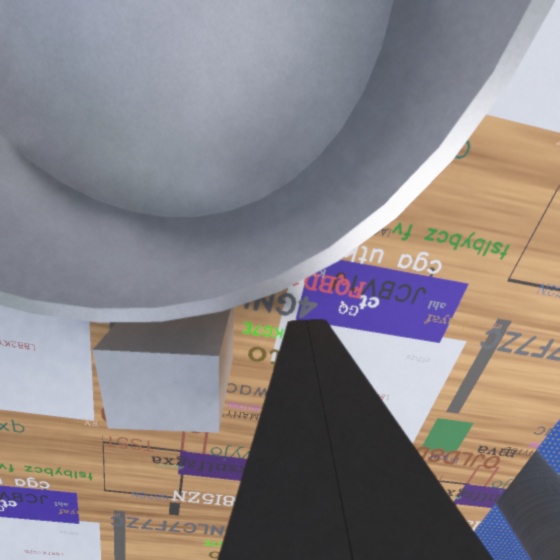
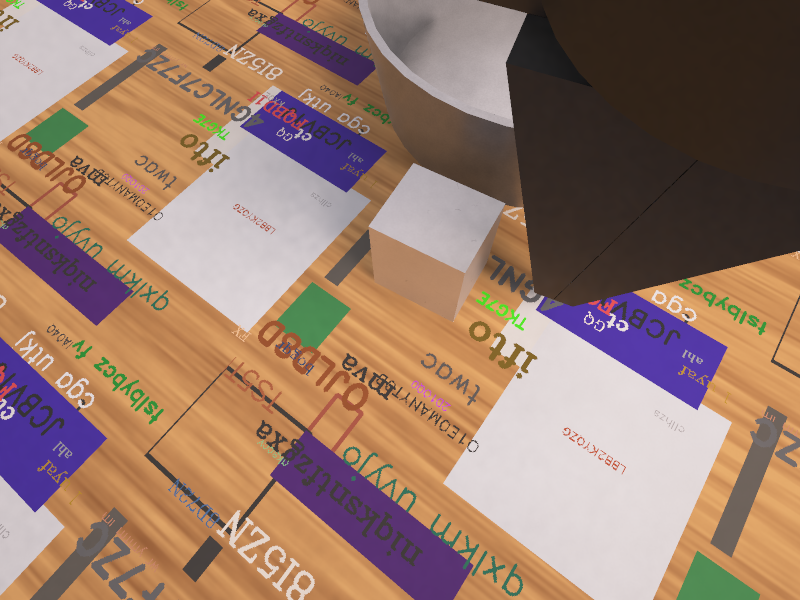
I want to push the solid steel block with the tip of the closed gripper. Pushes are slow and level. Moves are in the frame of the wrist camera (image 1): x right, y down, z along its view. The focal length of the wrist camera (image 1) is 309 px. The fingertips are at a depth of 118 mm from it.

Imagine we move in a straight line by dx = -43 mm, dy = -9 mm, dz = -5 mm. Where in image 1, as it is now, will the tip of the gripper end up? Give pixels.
(190, 302)

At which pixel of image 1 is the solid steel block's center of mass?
(178, 353)

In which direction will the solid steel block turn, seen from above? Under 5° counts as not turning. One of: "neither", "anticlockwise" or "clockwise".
anticlockwise

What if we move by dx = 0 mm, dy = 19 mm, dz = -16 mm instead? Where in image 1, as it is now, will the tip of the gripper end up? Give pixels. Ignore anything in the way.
(310, 391)
